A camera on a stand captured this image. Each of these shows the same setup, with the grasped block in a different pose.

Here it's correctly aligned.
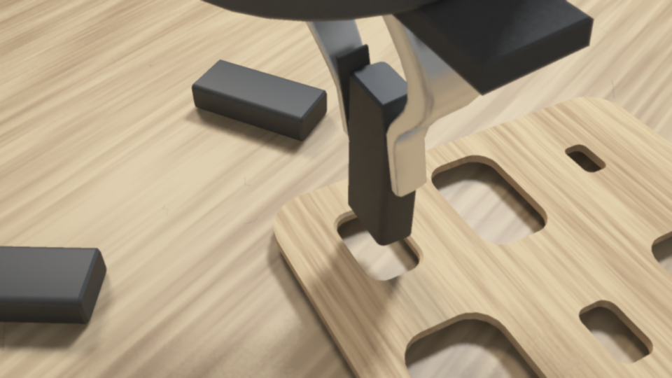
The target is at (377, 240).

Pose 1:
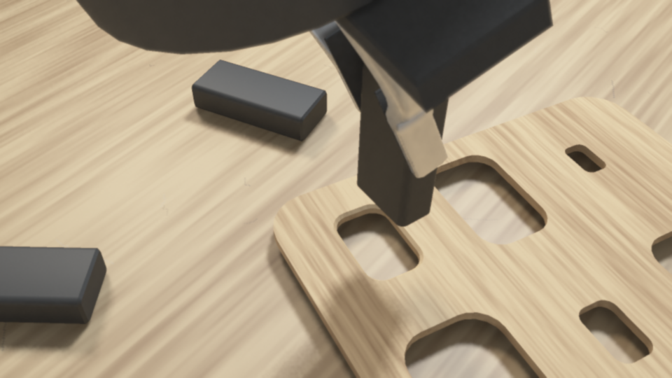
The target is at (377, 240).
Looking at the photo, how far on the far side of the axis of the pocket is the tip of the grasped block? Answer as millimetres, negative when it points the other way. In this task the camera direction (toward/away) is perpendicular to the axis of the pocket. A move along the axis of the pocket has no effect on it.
-5.0
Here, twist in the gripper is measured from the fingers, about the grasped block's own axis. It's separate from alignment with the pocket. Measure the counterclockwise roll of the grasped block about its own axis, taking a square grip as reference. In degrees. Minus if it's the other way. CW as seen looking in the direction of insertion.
7.9
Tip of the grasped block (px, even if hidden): (392, 198)
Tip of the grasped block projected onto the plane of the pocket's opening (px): (388, 253)

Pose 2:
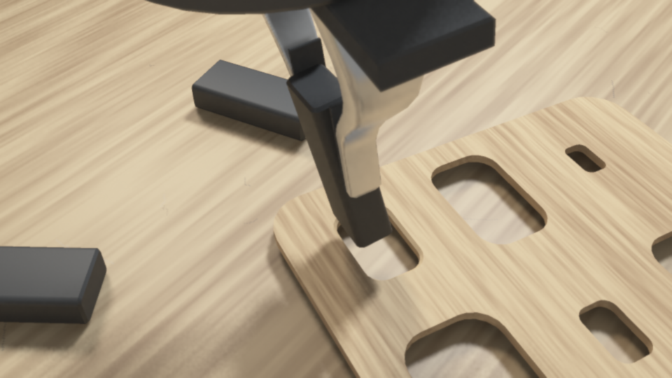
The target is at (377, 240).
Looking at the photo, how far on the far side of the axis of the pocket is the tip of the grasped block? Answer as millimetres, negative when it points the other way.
-2.6
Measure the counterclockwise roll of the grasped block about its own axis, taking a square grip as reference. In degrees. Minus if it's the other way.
1.1
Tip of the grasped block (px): (362, 222)
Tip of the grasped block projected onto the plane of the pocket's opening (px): (361, 245)

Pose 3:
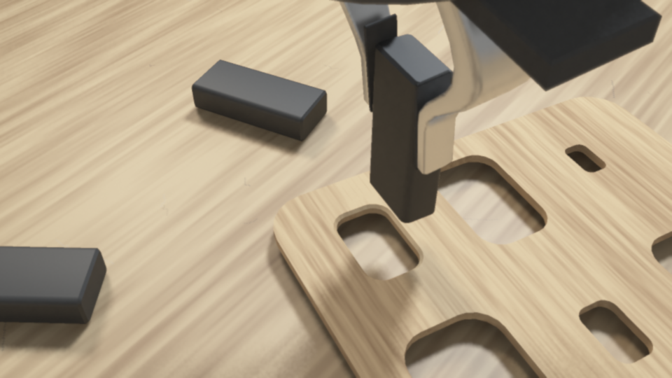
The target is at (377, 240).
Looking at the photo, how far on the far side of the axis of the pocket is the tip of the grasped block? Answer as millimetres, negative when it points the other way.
3.5
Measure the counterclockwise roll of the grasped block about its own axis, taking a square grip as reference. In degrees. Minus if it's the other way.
0.0
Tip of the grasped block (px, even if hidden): (401, 197)
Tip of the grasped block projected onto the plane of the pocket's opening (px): (397, 233)

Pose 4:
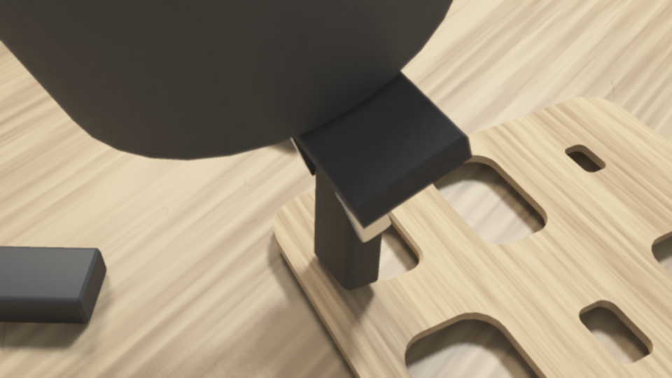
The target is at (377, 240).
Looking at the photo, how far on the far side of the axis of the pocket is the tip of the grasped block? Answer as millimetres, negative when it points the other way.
-13.0
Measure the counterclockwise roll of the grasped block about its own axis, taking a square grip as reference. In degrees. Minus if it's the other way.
-1.0
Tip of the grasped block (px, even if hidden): (345, 266)
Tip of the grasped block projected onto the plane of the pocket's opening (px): (345, 271)

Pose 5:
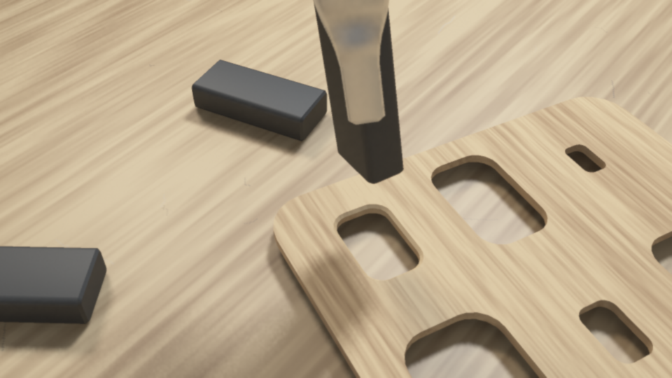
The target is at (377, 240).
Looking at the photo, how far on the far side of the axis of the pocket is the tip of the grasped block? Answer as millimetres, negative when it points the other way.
4.6
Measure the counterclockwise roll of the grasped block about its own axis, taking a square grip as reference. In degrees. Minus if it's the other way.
24.4
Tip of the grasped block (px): (370, 162)
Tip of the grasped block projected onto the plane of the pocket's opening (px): (367, 229)

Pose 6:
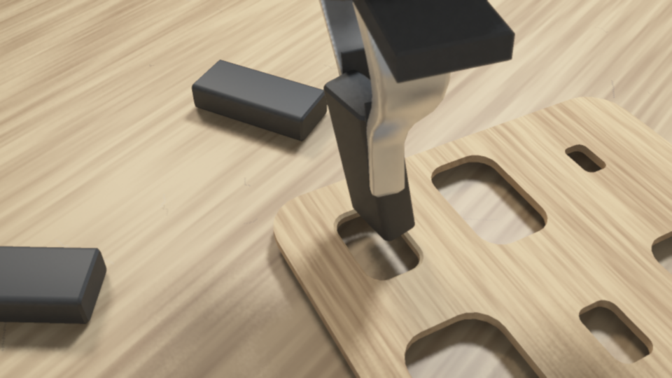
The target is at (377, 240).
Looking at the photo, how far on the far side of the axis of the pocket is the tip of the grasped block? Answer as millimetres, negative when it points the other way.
7.3
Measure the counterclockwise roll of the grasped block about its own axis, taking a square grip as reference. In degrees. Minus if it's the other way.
17.5
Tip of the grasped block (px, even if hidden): (383, 216)
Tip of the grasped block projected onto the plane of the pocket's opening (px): (382, 223)

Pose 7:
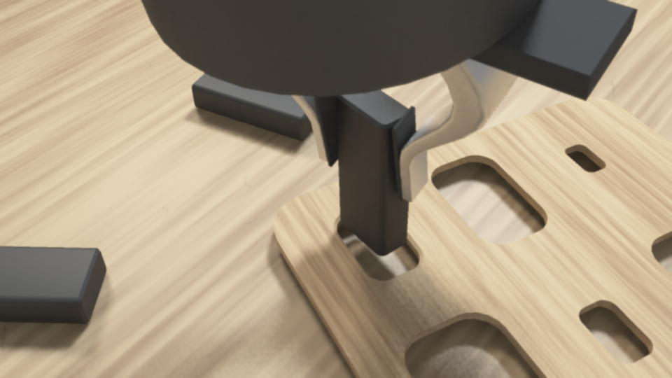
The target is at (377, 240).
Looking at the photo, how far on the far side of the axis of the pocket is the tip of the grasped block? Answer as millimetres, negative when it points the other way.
2.7
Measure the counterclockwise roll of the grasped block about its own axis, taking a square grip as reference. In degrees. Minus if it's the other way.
-16.6
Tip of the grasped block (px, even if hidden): (373, 232)
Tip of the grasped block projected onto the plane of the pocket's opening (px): (372, 233)
